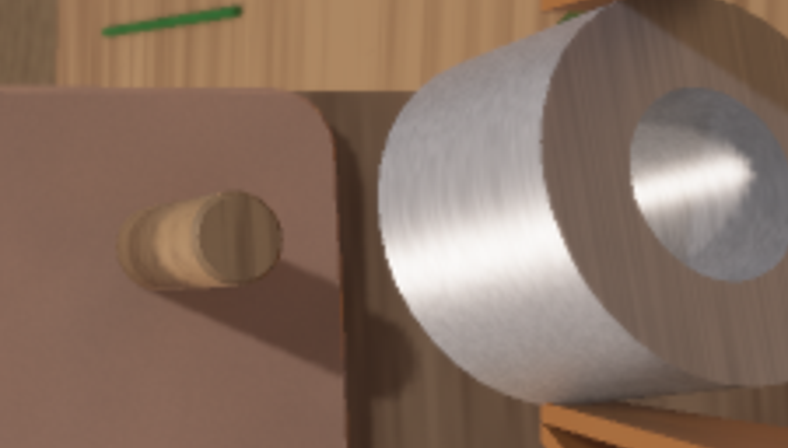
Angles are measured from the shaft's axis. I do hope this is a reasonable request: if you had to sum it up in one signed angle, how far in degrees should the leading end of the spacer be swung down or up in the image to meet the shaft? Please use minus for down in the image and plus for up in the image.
+6.4°
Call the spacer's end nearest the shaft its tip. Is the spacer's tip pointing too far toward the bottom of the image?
Yes
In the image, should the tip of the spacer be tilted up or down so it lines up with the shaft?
up
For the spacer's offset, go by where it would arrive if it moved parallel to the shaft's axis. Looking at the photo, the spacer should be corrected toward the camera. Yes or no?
Yes
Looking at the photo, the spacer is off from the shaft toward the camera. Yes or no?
No
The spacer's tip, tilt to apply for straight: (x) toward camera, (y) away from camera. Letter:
y
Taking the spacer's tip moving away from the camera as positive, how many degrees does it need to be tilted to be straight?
9.5°
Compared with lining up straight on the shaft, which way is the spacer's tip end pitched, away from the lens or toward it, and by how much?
Toward the lens, 9.5°
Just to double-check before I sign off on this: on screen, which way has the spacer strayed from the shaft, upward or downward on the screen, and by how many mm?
Downward, 2 mm
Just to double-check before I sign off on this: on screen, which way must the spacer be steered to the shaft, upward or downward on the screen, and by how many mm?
Upward, 2 mm
